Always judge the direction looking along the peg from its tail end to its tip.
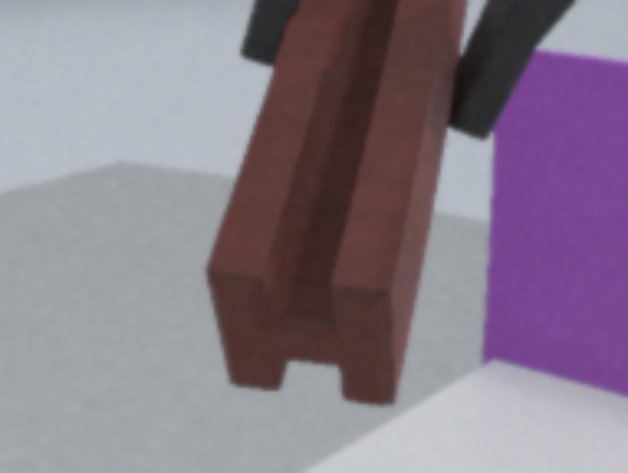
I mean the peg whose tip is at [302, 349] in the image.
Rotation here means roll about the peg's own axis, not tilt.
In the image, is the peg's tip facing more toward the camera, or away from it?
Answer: toward

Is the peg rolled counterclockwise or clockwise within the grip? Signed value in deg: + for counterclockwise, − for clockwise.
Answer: -20

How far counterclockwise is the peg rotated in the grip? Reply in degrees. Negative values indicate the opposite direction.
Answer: -20
